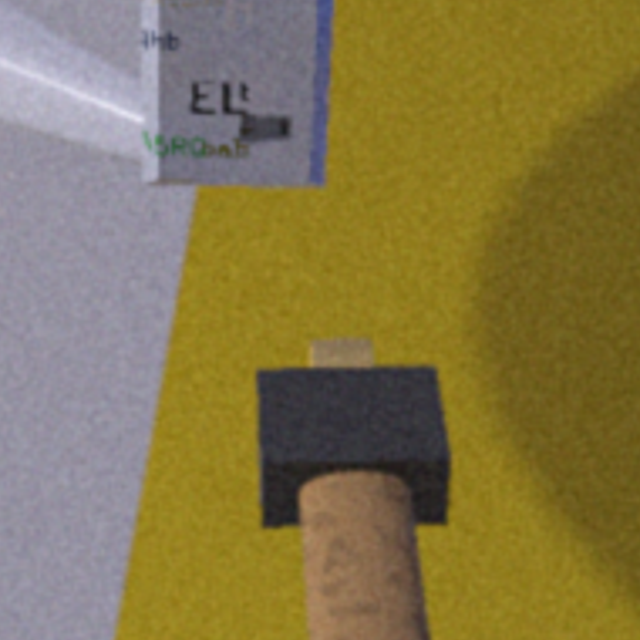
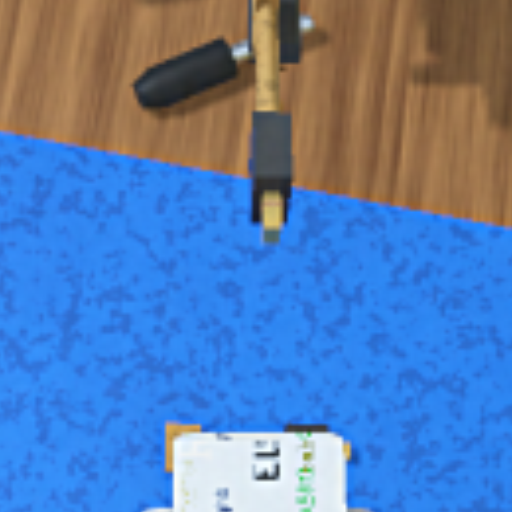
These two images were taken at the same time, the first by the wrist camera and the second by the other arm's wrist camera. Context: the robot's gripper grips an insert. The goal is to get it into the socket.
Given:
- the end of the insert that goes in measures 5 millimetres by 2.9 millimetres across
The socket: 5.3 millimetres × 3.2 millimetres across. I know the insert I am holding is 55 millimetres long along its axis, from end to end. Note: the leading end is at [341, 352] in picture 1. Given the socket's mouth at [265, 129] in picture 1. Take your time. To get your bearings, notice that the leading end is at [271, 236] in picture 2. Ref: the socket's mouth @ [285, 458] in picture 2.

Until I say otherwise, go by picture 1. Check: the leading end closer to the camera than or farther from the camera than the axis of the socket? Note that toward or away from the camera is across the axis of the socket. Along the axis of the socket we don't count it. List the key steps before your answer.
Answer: Picture 1: leading end at [341, 352], socket at [265, 129]
Picture 2: leading end at [271, 236], socket at [285, 458]
Let g be the gap along the axis, d the offset away from picture 1's camera, and s the offset to the right in picture 1
s ≈ 5.8 mm
In picture 1 it looks 19.1 mm out along the axis: 0.48 g + 0.88 d - 0.02 s = 19.1
In picture 2 it looks 37.1 mm out along the axis: 0.94 g - 0.04 d - 0.33 s = 37.1
Solving: g = 41.5 mm, d = -0.8 mm
Answer: closer
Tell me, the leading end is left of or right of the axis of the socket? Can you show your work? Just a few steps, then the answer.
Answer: Leading end at [341, 352], socket at [265, 129]
Gap along the axis ≈ 41.5 mm
Pushed straight in, it lands at [323, 119]
Its miss has a component of 57.7 px right
Scale that way ≈ 9.9 px/mm
Offset = 57.7 / 9.9 = 5.8 mm
Answer: right
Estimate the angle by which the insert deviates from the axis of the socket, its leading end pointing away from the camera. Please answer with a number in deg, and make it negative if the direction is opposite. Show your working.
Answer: If it were straight, the insert would be seen about 35° from end-on
It's seen about 34° from end-on
Its tail end leans 35 - 34 = 1° closer to the camera, so its leading end points farther from the camera
Answer: 1
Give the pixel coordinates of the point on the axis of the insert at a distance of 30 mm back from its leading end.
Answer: [364, 581]
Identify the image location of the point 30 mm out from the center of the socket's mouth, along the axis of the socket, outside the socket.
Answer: [270, 290]
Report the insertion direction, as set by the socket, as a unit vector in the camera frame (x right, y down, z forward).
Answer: [0.00, -0.59, 0.81]
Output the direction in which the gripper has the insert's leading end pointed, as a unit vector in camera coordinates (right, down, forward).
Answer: [-0.02, -0.58, 0.81]
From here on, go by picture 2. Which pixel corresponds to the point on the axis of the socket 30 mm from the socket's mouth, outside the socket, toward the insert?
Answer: [281, 281]
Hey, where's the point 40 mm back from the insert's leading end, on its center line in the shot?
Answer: [266, 41]
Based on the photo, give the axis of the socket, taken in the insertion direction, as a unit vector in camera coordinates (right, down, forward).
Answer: [0.00, 0.94, -0.35]
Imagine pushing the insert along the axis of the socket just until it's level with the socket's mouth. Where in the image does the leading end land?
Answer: [276, 471]
